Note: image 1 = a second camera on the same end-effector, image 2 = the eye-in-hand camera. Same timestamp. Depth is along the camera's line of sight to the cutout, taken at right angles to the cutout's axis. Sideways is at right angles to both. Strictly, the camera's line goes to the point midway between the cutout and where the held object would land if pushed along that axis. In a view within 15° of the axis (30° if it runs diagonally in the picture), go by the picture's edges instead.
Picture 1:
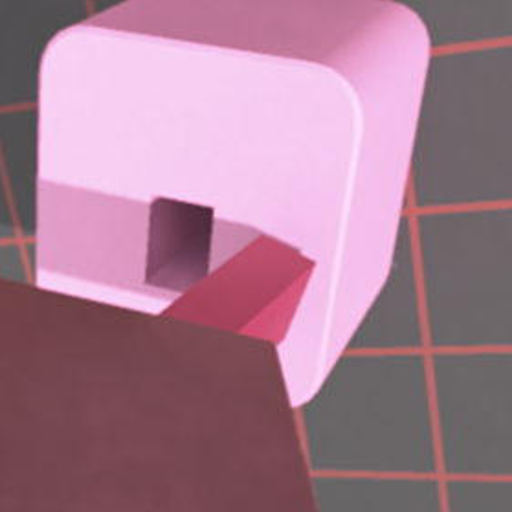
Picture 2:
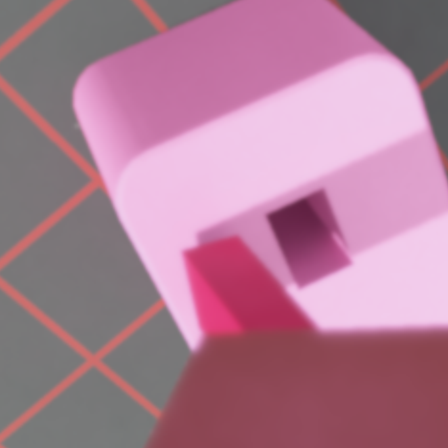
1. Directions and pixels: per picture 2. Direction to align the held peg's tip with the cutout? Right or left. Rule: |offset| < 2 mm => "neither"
right
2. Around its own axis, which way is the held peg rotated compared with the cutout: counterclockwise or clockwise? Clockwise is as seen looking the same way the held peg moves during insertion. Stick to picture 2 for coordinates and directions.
clockwise
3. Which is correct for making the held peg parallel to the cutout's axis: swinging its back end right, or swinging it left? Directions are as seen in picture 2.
left
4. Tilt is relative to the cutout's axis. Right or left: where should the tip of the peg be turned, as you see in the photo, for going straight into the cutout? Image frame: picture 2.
right
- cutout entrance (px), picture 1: (178, 246)
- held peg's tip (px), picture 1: (274, 286)
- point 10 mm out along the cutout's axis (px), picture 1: (134, 288)
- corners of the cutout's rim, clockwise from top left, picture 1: (150, 193), (215, 206), (205, 298), (144, 284)
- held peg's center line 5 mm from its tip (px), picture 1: (251, 307)
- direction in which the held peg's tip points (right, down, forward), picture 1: [0.49, -0.42, 0.76]
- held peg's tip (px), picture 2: (216, 280)
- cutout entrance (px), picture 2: (310, 240)
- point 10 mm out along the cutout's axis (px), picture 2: (344, 287)
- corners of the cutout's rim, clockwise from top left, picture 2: (264, 214), (324, 186), (354, 264), (298, 291)
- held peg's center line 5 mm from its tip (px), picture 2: (235, 304)
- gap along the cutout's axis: 1.4 mm
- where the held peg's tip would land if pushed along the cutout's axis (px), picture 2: (213, 274)
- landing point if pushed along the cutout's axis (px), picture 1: (279, 280)
